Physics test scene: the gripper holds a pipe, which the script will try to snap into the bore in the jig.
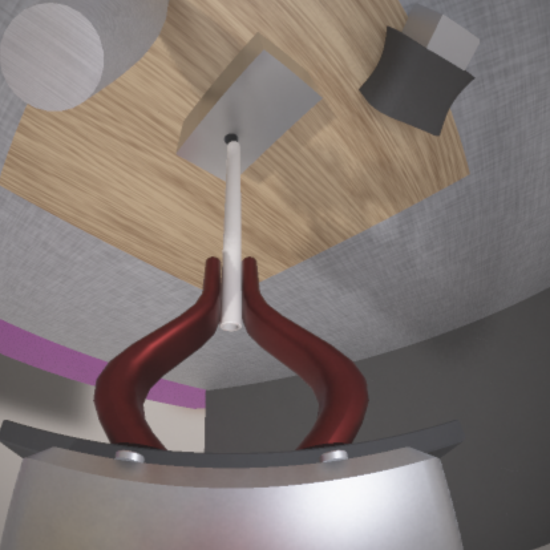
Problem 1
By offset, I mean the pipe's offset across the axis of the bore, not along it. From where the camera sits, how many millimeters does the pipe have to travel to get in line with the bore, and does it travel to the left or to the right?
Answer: 1.4 mm, to the left
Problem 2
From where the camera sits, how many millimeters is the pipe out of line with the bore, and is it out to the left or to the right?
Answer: 1.4 mm, to the right
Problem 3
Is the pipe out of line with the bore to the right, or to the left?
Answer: right
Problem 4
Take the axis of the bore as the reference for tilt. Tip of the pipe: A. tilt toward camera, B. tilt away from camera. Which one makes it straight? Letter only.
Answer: A
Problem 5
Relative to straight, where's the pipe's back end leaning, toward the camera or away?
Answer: It's leaning toward the camera.
